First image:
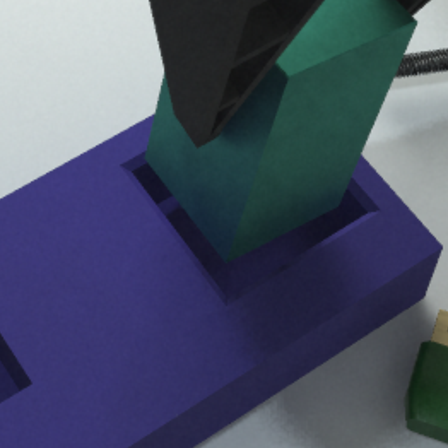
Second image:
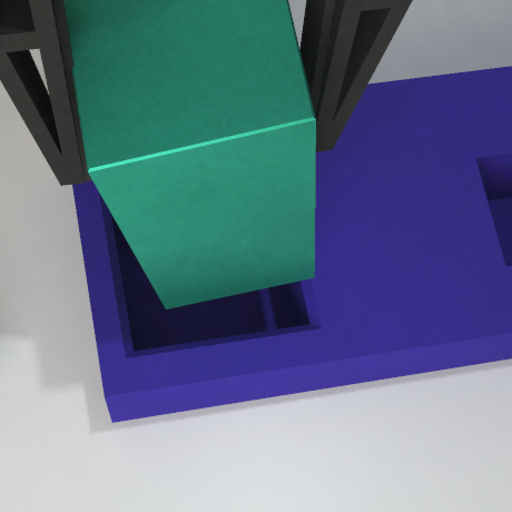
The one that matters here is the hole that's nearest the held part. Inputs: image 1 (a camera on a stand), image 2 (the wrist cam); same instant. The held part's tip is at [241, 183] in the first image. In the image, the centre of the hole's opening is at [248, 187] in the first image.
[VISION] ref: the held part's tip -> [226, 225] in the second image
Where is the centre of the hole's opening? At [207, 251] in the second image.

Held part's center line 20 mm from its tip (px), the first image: [260, 123]
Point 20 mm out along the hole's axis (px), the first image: [254, 137]
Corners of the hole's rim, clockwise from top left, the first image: [130, 167], [267, 90], [369, 208], [228, 295]
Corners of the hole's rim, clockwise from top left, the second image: [106, 183], [276, 160], [311, 321], [133, 348]
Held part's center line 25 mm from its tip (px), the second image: [210, 164]
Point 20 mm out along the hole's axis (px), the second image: [213, 205]
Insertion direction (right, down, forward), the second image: [-0.05, 0.24, 0.97]
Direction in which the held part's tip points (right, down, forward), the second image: [0.13, 0.20, 0.97]
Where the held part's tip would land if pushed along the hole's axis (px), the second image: [223, 241]
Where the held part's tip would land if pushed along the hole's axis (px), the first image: [239, 201]
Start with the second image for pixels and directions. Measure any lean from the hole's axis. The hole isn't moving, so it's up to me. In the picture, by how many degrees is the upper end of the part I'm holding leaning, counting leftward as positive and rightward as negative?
9.9°
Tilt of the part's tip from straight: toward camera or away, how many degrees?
Away, 3.4°
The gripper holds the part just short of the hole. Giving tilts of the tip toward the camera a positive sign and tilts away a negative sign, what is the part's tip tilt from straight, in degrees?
-3.4°
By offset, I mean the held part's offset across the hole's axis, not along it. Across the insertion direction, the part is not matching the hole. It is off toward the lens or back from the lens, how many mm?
Back from the lens, 2.7 mm.
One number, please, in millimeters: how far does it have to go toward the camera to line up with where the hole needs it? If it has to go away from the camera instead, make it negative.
+2.7 mm
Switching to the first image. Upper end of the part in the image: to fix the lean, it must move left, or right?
left
